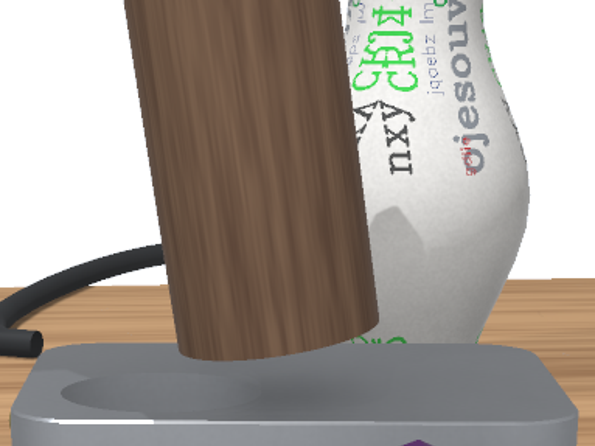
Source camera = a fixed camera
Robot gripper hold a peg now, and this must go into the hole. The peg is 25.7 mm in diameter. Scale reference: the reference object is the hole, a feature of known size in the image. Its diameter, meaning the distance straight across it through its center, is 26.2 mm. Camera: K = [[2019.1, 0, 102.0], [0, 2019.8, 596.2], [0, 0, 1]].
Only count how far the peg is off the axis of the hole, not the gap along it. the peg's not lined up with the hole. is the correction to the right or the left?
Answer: to the left
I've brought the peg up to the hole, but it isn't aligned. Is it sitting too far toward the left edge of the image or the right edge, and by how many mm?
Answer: The right edge, 15 mm
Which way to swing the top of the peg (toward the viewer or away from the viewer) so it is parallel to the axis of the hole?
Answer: away
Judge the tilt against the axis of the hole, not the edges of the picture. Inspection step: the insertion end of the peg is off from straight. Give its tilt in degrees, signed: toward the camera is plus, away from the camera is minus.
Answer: -2°
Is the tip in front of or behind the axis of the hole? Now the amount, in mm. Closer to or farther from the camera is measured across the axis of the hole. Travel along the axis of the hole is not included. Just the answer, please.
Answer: in front, 3 mm
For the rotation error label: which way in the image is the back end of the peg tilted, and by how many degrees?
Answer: Left, 9°
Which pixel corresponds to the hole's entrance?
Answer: (160, 391)
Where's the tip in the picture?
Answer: (278, 333)
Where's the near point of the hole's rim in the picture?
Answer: (157, 412)
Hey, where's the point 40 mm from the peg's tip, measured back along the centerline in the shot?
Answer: (232, 11)
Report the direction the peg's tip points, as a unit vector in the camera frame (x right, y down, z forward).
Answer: [0.17, 0.93, 0.32]
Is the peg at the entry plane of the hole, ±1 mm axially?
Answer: no
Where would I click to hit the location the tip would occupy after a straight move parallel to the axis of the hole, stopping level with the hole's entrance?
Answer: (277, 396)
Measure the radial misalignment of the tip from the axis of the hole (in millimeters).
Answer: 15 mm
